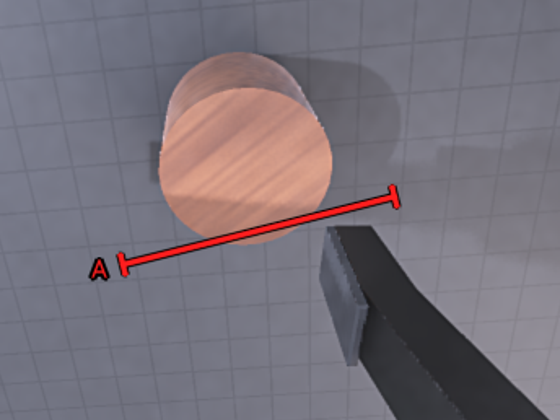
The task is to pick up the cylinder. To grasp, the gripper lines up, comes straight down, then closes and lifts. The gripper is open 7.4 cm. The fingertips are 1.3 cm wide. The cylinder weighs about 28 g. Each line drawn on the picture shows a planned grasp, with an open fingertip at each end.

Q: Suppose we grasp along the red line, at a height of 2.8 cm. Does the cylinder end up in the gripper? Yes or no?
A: No
